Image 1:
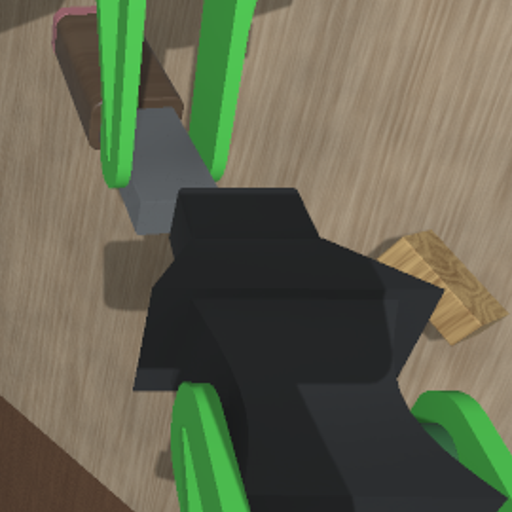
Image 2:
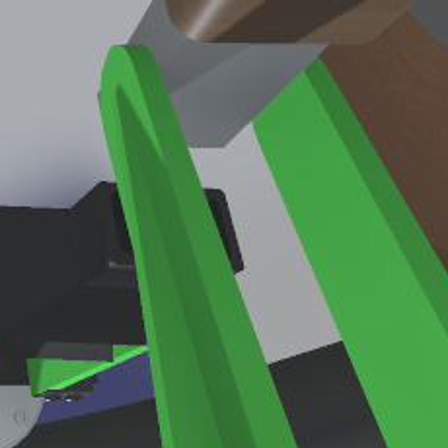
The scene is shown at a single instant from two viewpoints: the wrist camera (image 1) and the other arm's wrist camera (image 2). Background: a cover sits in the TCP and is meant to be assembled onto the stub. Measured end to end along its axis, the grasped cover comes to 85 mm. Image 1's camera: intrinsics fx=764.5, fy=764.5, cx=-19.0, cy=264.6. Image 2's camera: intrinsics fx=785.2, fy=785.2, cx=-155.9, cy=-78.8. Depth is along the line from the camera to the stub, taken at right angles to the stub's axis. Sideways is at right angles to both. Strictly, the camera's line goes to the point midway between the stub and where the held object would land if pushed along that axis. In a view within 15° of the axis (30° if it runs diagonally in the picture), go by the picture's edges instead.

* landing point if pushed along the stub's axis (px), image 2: (203, 194)
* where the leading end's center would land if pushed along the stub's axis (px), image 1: (206, 170)
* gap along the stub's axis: 19.0 mm
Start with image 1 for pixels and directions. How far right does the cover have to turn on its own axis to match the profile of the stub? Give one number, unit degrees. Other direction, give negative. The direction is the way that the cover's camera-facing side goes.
0
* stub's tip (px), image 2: (160, 118)
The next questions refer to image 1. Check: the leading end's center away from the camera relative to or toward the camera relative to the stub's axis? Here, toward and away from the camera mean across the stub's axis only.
toward
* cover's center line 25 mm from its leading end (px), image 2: (121, 256)
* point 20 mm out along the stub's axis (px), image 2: (131, 155)
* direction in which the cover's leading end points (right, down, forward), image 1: [0.02, -0.67, 0.75]
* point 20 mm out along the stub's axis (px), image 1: (202, 264)
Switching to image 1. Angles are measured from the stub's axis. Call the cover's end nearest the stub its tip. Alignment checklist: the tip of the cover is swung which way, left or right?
right
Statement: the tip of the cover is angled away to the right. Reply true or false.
true
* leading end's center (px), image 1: (231, 214)
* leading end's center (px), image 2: (170, 224)
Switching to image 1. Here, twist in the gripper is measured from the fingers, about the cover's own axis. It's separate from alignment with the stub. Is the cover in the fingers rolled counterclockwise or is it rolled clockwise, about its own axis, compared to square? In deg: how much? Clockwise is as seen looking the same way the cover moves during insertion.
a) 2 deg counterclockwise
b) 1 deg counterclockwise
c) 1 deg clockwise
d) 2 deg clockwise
a
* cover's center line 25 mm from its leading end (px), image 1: (256, 285)
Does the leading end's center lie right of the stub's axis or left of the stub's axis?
right
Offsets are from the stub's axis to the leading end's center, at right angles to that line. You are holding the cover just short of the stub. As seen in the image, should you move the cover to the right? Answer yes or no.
No
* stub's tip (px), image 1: (179, 216)
